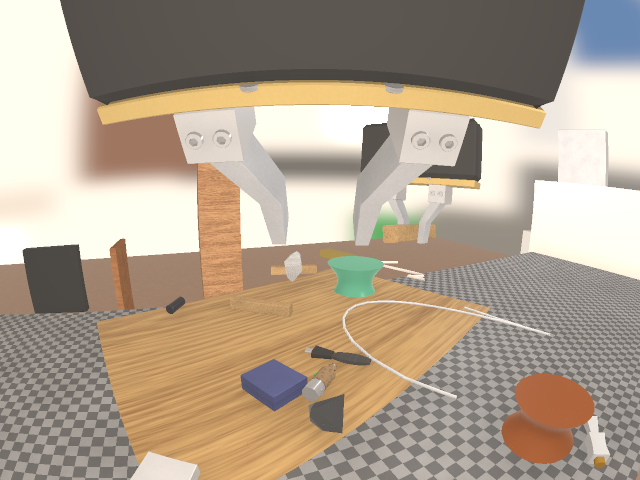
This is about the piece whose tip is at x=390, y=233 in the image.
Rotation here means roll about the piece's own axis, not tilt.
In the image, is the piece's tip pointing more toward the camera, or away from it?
toward
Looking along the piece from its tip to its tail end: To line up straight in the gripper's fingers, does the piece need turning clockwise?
yes
